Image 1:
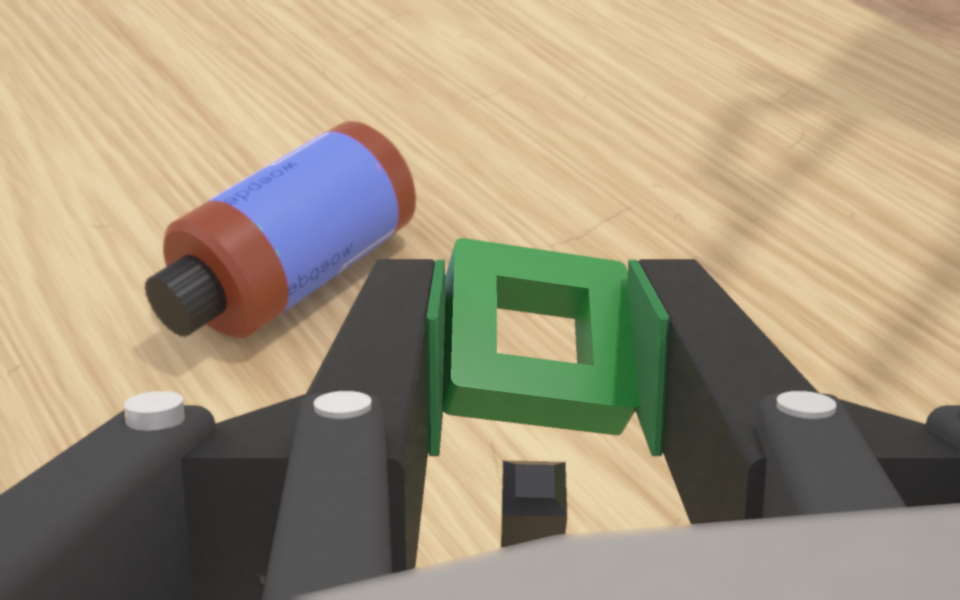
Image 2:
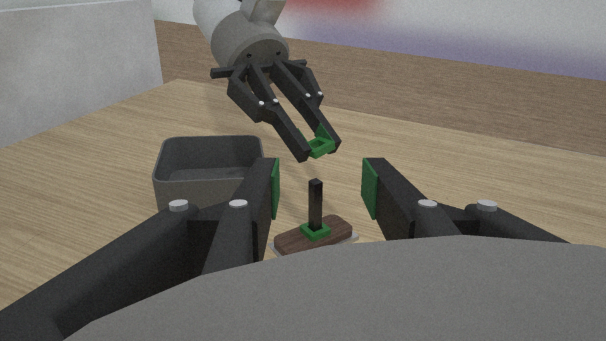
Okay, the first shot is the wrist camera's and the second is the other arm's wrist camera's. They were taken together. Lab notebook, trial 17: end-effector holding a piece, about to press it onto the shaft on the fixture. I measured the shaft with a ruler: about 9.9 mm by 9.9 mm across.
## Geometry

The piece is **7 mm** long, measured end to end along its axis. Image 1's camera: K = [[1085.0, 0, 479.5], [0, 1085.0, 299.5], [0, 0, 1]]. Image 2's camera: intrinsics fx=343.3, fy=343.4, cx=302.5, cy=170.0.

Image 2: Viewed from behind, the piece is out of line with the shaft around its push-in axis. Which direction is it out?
Counterclockwise

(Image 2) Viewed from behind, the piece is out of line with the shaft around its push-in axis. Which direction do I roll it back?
Clockwise

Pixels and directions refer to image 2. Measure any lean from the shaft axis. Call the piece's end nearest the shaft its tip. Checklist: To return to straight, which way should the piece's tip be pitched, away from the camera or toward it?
The tip should be pitched 4° toward the camera.

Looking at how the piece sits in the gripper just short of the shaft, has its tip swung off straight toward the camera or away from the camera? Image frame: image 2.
Its tip has swung 4° away from the camera.

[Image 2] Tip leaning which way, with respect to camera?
Away from the camera.

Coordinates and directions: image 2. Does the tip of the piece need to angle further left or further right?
Further left

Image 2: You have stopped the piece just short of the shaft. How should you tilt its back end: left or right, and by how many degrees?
Right, 12°

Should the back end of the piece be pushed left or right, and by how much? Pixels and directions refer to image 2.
Right, 12°

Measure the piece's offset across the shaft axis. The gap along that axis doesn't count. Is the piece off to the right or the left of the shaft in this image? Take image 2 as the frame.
The right

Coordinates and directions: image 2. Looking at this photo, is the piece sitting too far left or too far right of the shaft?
It's sitting too far right.
